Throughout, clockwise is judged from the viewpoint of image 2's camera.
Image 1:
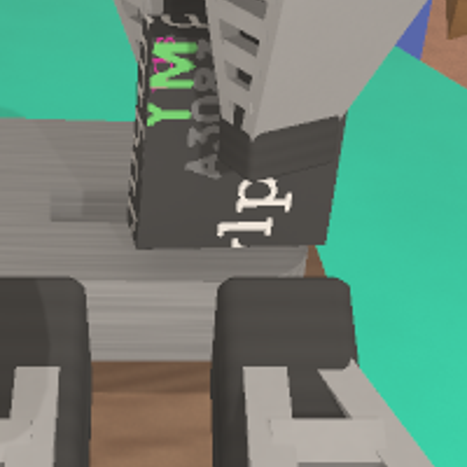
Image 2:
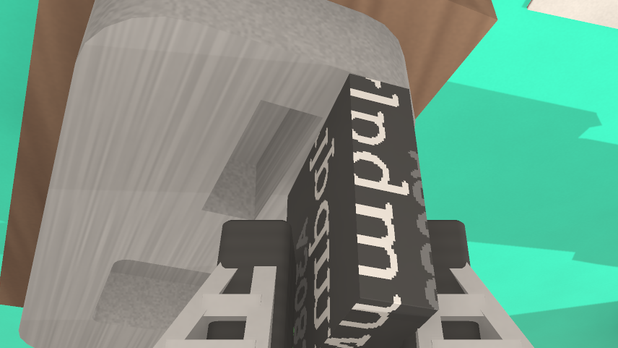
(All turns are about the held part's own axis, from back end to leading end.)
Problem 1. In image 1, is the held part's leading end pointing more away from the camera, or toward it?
Away
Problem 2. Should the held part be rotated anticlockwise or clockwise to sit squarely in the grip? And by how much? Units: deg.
Anticlockwise, 20°
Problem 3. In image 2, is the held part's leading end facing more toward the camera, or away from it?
Away
